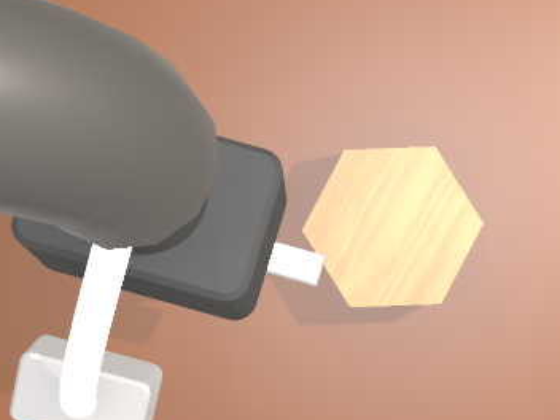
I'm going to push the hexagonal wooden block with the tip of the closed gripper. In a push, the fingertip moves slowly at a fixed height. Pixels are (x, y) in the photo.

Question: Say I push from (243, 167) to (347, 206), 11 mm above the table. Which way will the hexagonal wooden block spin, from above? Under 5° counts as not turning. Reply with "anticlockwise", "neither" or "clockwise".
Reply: neither

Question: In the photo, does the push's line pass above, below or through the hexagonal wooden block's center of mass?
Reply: Through it

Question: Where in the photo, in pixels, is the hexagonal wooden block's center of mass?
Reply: (393, 225)

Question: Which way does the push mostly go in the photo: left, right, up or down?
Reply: right
